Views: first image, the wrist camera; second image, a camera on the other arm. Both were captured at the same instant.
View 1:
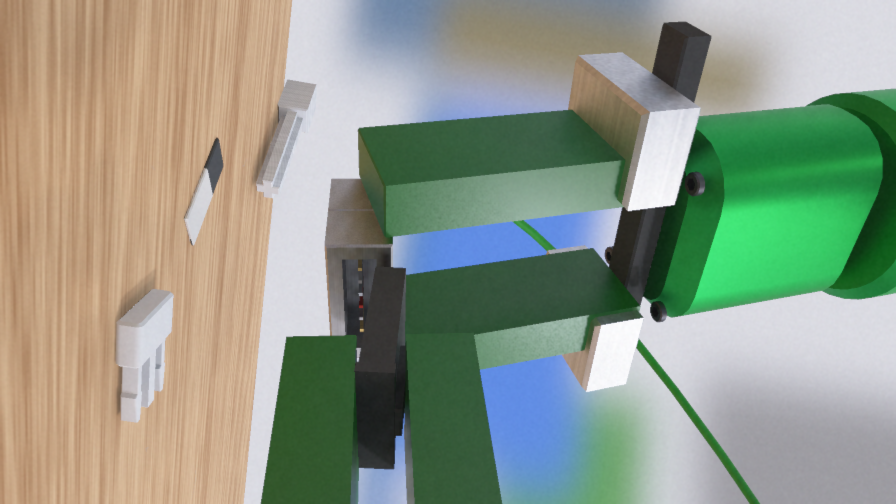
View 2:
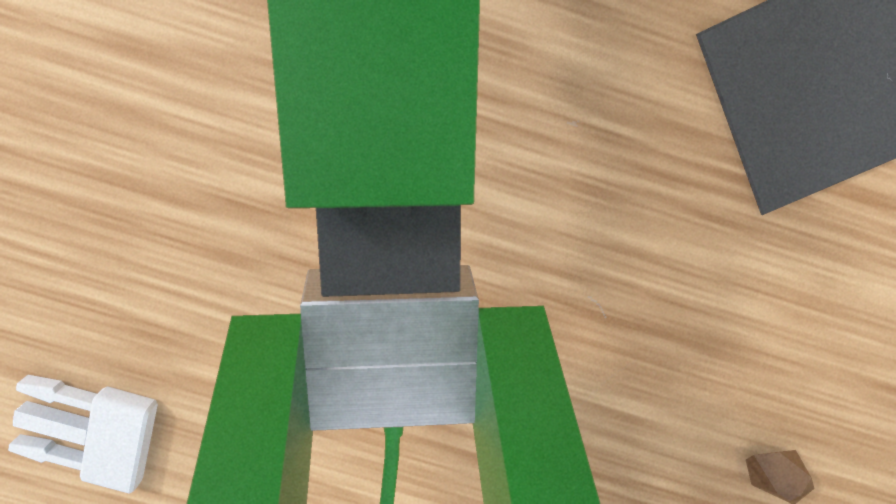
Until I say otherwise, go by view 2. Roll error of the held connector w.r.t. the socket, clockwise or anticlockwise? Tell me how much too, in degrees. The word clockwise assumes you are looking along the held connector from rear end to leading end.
0°

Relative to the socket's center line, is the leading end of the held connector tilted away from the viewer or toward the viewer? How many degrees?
6° toward

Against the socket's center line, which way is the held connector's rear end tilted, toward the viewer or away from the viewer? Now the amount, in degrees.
6° away

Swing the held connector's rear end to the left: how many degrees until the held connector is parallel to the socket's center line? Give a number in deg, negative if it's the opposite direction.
0

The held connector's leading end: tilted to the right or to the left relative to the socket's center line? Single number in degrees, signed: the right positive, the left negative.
0

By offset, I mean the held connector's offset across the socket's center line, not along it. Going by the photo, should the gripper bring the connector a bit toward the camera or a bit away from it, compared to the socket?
A bit away from the camera, 5.7 mm.

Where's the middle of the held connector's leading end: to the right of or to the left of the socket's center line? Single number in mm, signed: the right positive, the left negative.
0.2

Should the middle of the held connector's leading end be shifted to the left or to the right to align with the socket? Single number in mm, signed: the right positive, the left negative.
-0.2
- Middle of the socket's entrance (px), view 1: [360, 305]
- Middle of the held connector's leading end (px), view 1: [390, 310]
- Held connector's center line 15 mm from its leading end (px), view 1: [383, 367]
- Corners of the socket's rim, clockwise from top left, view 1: [341, 259], [376, 259], [377, 347], [346, 348]
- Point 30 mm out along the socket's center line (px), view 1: [357, 428]
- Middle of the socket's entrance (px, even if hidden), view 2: [389, 282]
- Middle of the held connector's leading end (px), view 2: [391, 288]
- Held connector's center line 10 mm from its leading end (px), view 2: [389, 226]
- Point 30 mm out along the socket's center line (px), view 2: [385, 99]
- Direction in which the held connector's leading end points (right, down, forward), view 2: [0.00, 0.95, 0.32]
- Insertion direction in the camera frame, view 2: [-0.01, 0.91, 0.42]
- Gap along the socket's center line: 1.9 mm
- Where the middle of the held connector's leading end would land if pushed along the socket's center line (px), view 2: [391, 299]
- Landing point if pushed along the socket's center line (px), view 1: [390, 304]

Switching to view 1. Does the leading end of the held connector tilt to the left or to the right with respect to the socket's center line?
Right

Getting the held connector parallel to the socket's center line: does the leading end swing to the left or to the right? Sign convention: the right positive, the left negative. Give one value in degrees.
-6
